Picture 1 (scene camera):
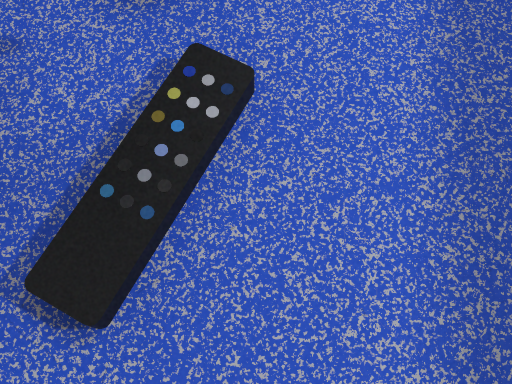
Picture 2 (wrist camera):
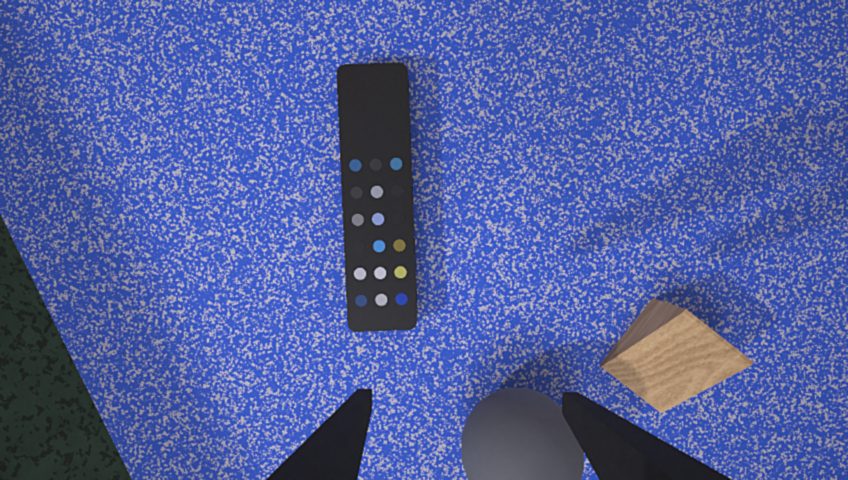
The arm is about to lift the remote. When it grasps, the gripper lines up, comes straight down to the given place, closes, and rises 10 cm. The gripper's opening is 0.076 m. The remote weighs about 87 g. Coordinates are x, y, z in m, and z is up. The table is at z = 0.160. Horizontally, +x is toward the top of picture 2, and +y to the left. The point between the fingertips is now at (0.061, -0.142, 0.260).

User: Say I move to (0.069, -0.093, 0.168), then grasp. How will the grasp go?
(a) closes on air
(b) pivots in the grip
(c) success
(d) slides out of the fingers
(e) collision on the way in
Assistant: c

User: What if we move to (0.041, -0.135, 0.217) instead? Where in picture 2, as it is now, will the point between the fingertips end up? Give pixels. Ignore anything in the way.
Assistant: (444, 403)

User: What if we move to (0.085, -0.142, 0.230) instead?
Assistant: (460, 322)
